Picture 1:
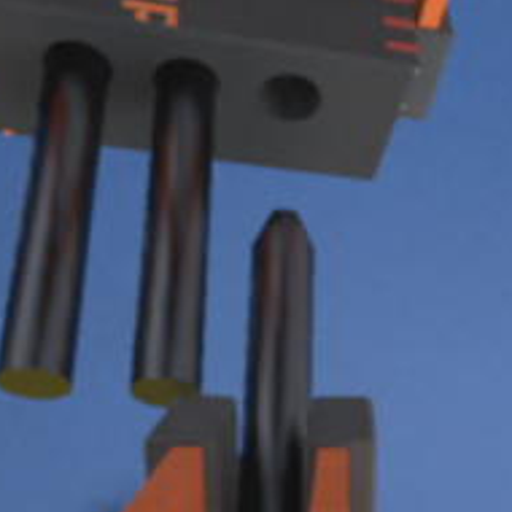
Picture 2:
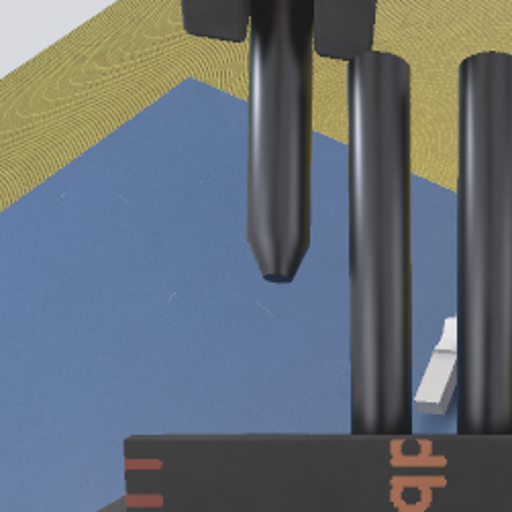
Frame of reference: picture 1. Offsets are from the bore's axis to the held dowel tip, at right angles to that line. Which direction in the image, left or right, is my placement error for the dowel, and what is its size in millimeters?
Left, 0.7 mm

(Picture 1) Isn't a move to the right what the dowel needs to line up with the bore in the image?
Yes

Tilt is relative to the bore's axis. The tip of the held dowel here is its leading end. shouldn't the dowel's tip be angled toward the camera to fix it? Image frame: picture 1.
no

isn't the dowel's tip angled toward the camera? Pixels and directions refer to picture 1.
yes

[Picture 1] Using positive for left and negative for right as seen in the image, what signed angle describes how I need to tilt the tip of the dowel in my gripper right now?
2°

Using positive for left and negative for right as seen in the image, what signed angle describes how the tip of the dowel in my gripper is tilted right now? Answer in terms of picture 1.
-2°
